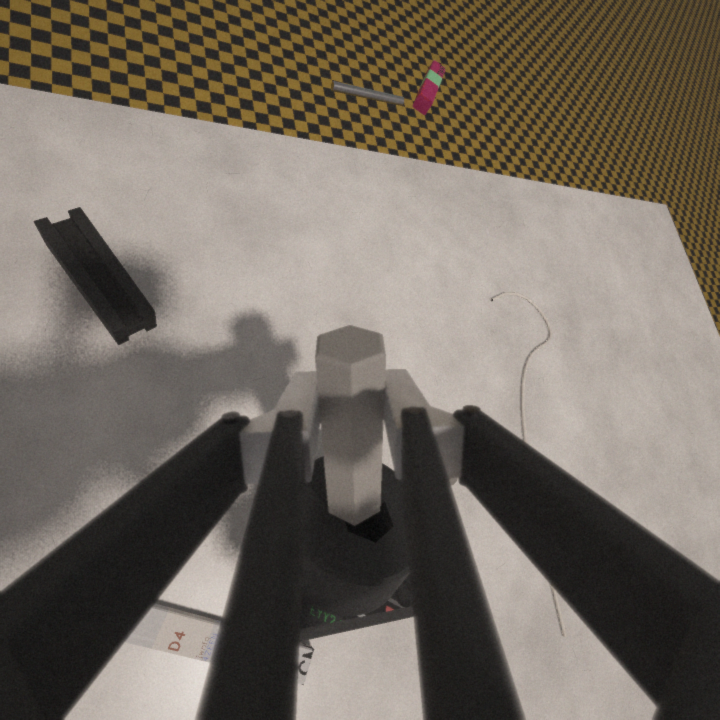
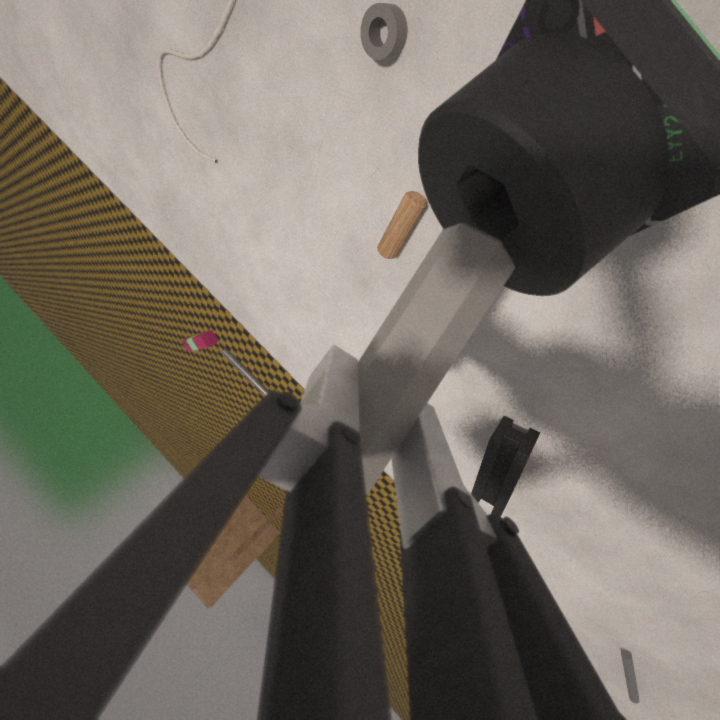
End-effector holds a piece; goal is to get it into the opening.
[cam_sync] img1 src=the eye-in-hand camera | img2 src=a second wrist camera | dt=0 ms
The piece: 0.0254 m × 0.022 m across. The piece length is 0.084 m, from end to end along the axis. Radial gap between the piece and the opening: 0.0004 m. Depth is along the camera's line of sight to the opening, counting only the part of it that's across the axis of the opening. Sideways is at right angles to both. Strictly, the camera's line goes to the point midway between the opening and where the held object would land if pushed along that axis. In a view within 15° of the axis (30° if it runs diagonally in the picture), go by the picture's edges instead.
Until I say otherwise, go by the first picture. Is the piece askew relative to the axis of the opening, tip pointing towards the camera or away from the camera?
away
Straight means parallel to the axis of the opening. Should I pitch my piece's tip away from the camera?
No.
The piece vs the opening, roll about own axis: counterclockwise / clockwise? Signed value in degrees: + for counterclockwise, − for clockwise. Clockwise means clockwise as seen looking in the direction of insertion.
-14
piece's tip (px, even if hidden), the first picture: (354, 500)
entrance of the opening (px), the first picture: (367, 515)
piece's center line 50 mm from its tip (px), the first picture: (352, 419)
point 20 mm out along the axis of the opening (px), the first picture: (381, 489)
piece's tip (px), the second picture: (480, 244)
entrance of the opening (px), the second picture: (486, 204)
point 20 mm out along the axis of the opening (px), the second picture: (436, 245)
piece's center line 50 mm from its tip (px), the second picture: (392, 380)
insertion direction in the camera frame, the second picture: [0.76, -0.64, 0.06]
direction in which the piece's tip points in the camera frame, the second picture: [0.54, -0.84, -0.03]
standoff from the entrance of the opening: 8.0 mm
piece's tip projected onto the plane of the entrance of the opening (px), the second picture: (499, 228)
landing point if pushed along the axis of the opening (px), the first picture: (349, 510)
